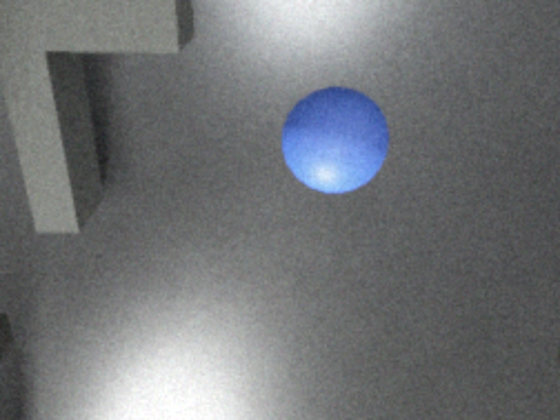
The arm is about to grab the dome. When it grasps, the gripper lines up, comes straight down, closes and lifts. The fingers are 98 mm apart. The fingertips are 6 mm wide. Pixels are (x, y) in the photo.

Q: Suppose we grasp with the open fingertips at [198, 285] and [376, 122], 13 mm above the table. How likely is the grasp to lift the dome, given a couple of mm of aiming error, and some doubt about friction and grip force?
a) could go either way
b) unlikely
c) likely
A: a
